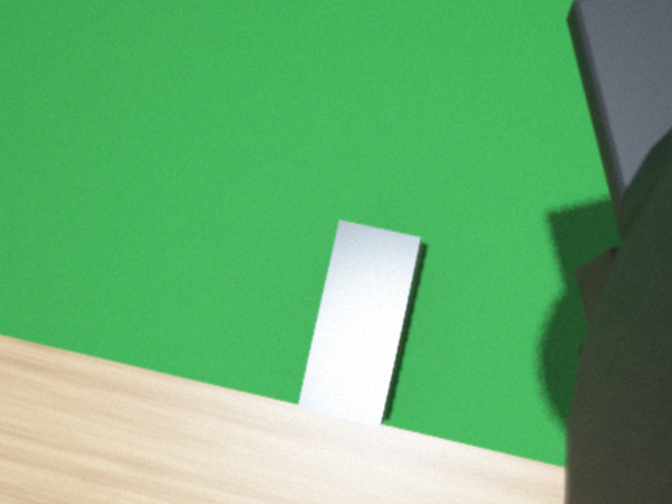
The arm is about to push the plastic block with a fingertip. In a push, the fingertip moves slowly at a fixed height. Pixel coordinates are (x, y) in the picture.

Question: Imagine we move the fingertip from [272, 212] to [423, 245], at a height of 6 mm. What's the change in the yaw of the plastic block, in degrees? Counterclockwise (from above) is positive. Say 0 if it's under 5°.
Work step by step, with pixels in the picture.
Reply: In the picture, it goes mostly right.
The center of mass is at [363, 324].
The push's line passes above the center of mass.
Pushing right, above the center of mass, turns it clockwise.
Answer: -48
